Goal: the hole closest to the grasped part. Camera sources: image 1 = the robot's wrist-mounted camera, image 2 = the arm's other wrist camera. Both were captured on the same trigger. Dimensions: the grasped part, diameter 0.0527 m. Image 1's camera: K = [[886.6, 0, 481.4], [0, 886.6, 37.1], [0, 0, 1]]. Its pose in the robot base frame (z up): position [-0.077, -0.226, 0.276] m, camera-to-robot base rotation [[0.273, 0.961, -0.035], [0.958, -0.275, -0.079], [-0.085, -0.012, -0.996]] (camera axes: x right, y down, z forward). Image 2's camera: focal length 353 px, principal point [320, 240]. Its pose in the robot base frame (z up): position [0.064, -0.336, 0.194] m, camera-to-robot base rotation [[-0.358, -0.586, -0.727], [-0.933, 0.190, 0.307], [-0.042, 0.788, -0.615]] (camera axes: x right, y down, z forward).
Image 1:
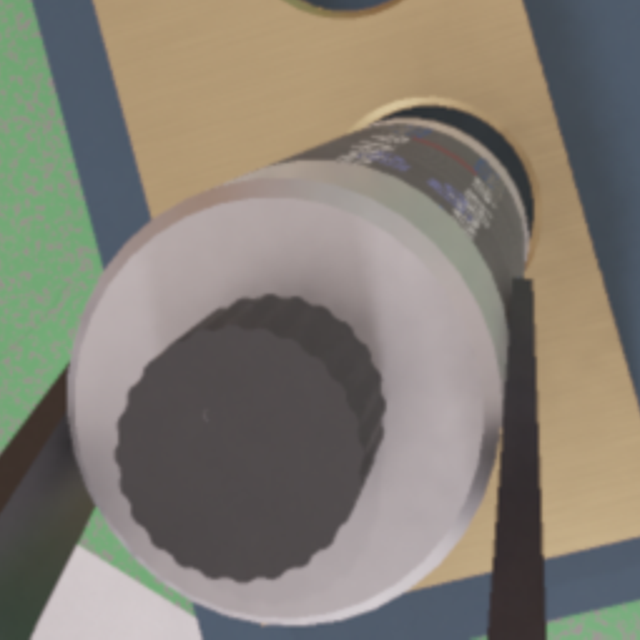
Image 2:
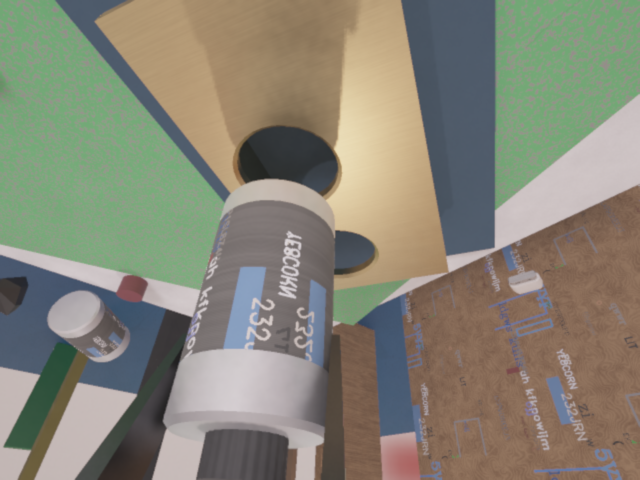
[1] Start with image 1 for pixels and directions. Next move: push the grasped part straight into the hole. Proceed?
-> Yes. It's lined up and straight, so slide it straight in.

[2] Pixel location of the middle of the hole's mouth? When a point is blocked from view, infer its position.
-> [428, 210]

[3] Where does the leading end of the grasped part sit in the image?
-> [409, 237]

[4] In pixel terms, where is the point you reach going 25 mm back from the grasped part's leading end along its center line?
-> [387, 265]

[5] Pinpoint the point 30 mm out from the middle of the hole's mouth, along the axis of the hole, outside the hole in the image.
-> [409, 235]

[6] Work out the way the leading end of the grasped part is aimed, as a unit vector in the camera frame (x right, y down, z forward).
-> [0.09, 0.01, 1.00]

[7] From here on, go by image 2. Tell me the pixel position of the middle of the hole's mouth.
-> [287, 172]

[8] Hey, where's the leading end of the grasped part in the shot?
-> [280, 217]

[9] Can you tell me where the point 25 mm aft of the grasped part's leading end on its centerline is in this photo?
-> [273, 260]

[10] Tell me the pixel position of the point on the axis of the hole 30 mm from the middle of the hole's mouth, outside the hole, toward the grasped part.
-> [281, 213]

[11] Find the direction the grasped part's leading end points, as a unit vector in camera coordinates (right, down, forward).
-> [0.04, -0.79, 0.61]

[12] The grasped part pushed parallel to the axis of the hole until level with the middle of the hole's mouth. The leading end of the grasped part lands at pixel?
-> [286, 172]

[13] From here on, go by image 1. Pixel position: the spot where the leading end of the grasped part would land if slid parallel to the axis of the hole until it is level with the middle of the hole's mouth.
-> [430, 210]
